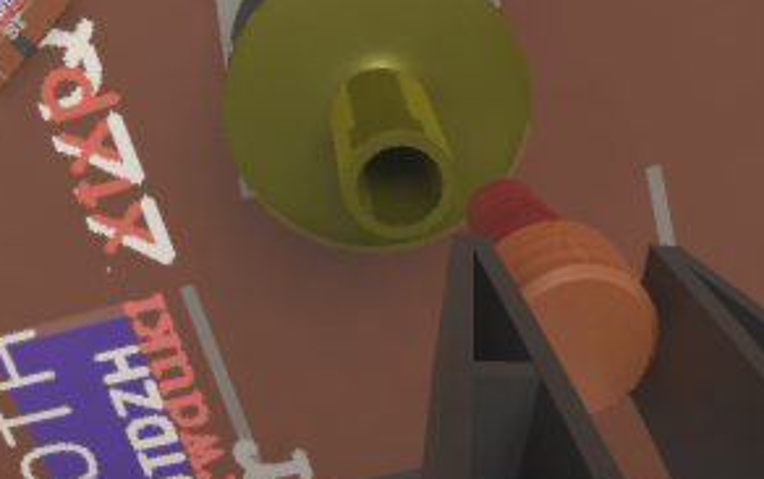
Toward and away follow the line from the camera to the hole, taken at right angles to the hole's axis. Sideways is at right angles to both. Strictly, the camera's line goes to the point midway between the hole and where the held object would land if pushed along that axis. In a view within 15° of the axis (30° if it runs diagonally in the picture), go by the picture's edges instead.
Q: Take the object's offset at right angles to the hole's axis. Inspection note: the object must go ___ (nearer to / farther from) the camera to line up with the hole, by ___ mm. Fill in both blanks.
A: Farther from, 4 mm

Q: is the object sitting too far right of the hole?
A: yes

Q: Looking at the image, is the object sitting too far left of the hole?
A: No

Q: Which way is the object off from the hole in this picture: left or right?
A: right

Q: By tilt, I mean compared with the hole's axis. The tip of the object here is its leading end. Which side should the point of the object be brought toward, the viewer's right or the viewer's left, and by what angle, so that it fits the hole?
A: The viewer's right, 3°
